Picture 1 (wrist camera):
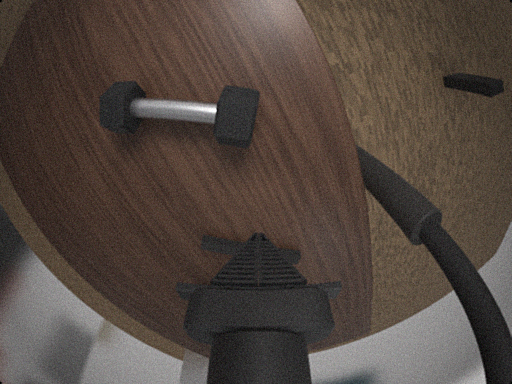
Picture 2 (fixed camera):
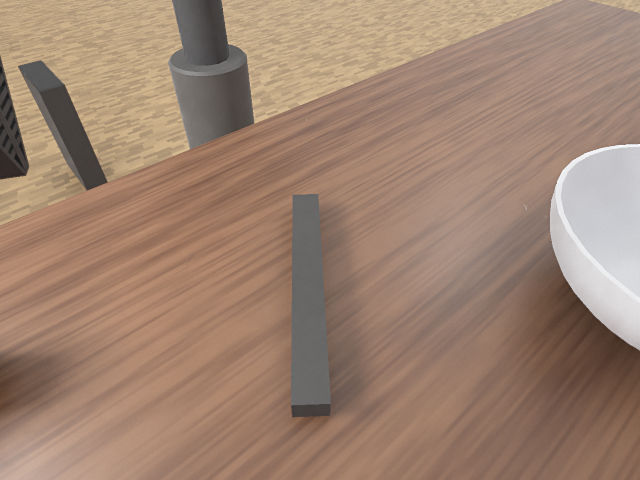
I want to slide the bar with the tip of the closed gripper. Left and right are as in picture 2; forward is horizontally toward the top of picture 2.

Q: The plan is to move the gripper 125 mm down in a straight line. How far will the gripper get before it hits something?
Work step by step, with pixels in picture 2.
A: Path of the gripper's tip: [12, 173] to [113, 333]
Height above the table: 111 mm to -14 mm
After 111 mm, a finger hits the table at [96, 319].
Answer: About 111 mm
